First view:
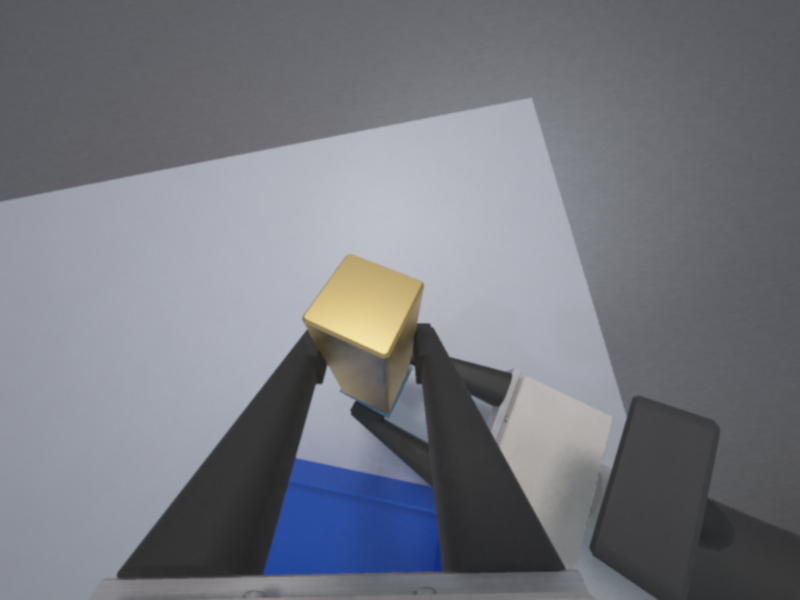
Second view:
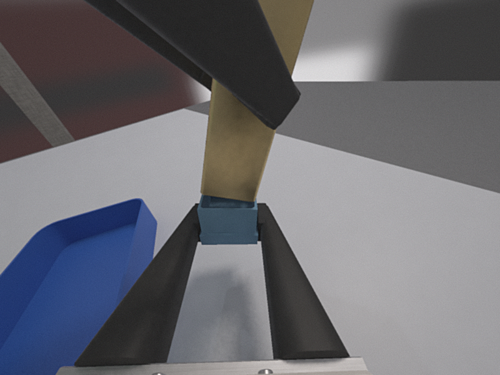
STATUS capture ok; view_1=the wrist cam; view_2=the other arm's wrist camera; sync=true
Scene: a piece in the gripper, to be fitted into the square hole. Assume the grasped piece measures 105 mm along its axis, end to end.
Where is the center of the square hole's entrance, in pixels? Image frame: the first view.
(376, 378)
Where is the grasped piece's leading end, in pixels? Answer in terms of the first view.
(376, 378)
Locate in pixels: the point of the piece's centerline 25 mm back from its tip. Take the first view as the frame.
(374, 367)
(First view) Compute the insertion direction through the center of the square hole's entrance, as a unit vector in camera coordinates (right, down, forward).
[-0.04, 0.30, 0.95]
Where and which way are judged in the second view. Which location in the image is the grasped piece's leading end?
(228, 185)
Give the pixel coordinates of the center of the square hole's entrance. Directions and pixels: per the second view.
(229, 191)
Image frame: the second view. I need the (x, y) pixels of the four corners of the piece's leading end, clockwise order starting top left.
(208, 171), (249, 178), (253, 202), (201, 194)
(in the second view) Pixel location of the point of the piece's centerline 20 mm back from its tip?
(234, 159)
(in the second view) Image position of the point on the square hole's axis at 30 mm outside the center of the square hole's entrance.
(227, 152)
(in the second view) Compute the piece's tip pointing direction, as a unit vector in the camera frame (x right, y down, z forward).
[-0.22, 0.84, 0.49]
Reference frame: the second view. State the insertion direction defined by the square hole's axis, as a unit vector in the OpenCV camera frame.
[-0.02, 0.80, 0.60]
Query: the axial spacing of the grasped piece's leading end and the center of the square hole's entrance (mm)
5
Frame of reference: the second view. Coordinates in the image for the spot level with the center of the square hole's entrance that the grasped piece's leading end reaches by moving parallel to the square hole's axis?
(229, 191)
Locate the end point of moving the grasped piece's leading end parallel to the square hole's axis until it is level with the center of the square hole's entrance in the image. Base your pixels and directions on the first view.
(376, 379)
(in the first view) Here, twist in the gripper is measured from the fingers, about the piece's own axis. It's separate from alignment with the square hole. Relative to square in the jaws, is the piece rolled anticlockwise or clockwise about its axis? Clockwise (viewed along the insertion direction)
clockwise
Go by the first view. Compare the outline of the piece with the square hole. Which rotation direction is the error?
Counterclockwise
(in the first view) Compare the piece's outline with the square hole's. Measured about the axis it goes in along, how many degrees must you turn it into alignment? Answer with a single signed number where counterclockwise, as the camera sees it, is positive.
-2 degrees
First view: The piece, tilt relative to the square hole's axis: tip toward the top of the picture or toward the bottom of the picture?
down
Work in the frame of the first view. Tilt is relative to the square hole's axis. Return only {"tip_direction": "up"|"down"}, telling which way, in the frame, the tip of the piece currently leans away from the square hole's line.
{"tip_direction": "down"}
